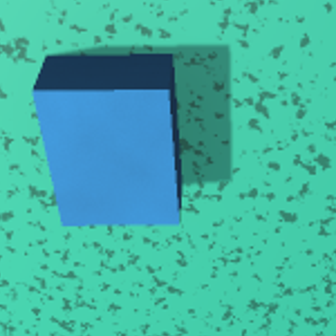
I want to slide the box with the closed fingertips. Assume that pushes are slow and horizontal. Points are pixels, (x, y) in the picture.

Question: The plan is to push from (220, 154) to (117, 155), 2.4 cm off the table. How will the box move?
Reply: It slides along with almost no turn.
